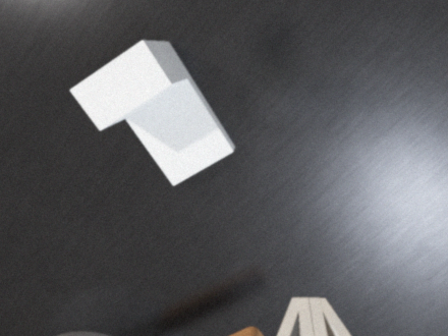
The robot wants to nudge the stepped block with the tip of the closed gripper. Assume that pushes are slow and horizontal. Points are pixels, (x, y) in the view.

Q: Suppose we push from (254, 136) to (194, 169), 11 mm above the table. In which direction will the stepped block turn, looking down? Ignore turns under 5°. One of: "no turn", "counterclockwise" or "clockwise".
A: clockwise

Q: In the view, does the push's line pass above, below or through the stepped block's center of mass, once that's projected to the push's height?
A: Below it

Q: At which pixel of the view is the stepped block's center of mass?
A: (153, 101)
